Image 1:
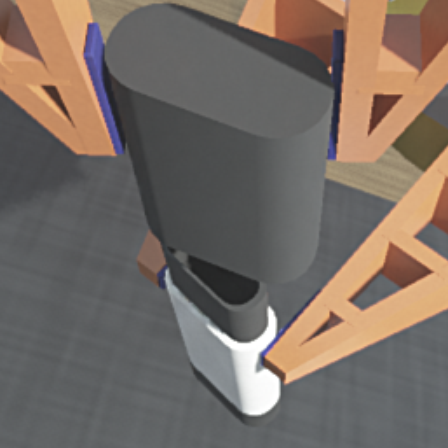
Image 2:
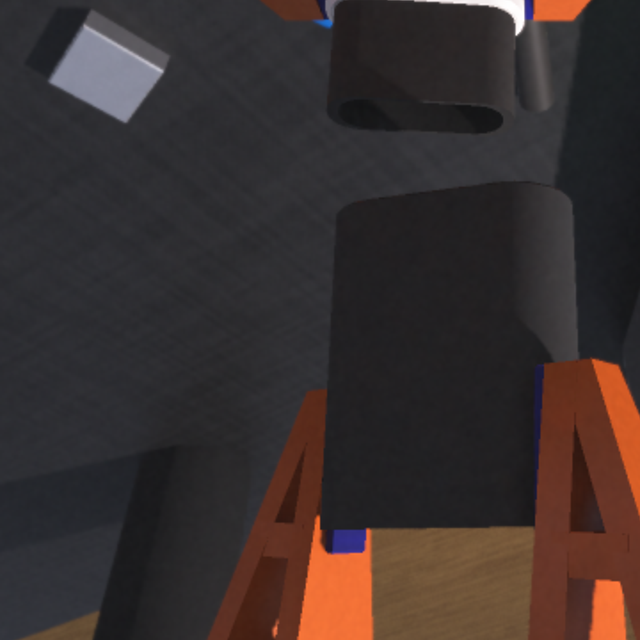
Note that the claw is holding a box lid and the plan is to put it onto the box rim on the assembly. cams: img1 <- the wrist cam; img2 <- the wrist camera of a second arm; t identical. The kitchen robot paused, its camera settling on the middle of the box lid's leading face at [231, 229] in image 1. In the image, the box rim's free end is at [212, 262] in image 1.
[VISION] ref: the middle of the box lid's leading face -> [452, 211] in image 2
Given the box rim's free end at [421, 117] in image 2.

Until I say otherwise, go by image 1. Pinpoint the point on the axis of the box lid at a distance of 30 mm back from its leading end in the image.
[219, 72]
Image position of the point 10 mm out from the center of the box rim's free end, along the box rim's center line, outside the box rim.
[205, 226]
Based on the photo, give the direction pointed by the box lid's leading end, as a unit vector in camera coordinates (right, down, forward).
[-0.04, 0.35, 0.93]
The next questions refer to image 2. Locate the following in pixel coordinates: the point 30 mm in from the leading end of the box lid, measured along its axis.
[450, 520]
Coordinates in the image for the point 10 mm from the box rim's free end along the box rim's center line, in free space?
[417, 205]
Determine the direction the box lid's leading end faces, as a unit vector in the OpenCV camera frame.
[-0.02, -0.95, 0.30]
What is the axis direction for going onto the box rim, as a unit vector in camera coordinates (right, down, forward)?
[0.01, -0.96, 0.28]
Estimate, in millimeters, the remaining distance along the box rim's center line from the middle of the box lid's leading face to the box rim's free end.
11 mm
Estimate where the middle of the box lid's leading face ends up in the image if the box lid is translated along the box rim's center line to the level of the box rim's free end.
[455, 111]
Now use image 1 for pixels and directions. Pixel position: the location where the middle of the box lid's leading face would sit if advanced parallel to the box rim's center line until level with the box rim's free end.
[237, 269]
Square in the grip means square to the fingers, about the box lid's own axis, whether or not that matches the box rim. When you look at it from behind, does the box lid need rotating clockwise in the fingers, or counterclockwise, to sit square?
counterclockwise
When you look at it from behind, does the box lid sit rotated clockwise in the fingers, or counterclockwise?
clockwise
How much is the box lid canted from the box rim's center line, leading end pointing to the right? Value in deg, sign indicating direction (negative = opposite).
-2
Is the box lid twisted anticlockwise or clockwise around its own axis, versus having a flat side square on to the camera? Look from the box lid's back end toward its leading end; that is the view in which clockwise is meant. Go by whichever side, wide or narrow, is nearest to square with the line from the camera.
clockwise
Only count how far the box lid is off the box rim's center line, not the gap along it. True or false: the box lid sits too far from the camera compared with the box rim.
False
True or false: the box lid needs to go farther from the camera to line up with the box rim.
True
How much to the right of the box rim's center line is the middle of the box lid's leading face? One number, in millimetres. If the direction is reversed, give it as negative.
4
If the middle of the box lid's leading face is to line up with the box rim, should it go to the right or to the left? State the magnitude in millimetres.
left, 4 mm
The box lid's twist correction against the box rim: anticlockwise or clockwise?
The twist correction is clockwise.
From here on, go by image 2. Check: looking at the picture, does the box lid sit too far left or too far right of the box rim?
Too far right
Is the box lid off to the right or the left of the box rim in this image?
The right
